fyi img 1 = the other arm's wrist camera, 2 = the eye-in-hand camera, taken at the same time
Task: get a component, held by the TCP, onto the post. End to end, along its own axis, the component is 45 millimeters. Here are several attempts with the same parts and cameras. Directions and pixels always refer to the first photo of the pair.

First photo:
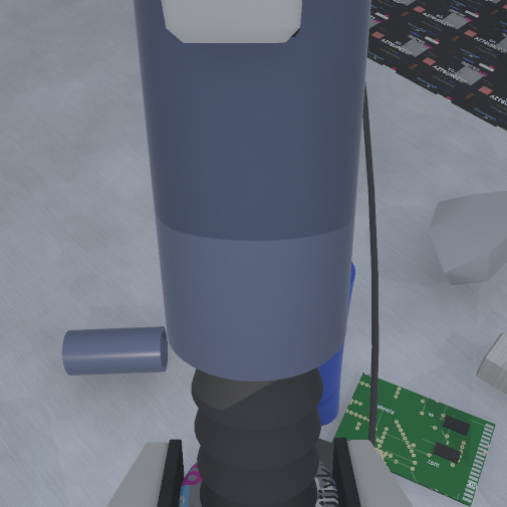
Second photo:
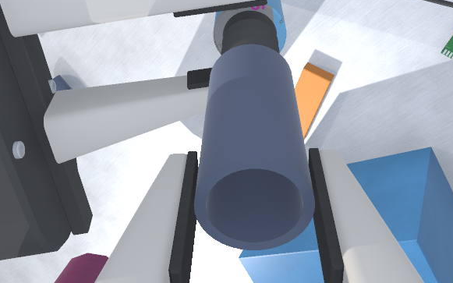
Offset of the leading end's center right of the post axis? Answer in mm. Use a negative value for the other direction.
0.0
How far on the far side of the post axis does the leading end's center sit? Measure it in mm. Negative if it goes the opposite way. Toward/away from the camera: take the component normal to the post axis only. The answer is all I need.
0.0
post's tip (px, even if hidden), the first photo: [256, 345]
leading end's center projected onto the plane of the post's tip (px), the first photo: [256, 345]

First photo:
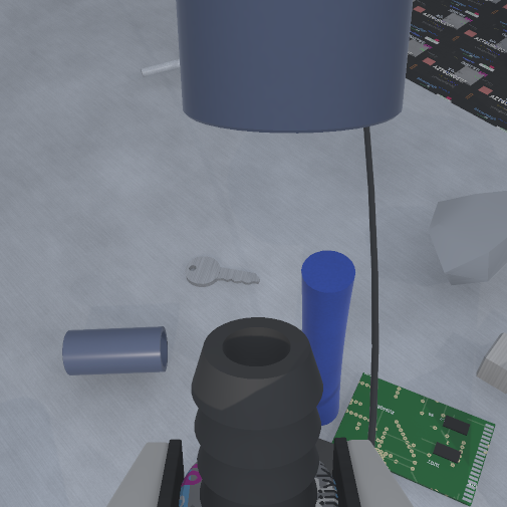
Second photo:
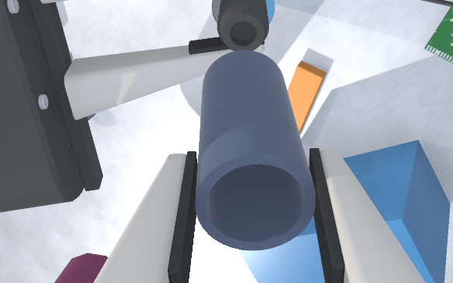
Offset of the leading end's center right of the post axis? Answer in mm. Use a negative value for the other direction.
+3.8
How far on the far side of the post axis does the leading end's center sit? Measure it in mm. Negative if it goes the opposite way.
-0.1
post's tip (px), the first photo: [256, 345]
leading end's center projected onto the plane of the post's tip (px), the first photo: [287, 346]

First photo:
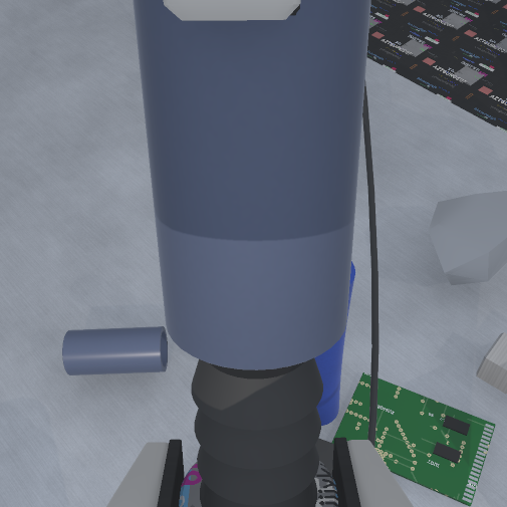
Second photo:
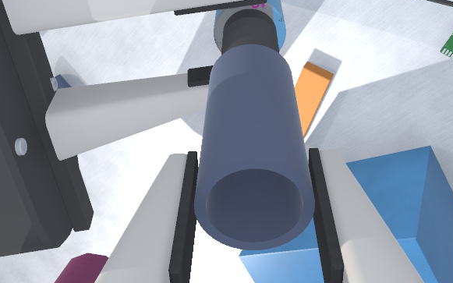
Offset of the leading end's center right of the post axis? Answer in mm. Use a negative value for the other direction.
0.0
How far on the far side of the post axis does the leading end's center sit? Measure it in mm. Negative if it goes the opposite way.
0.0
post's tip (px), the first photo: [256, 345]
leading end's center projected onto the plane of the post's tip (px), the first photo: [256, 345]
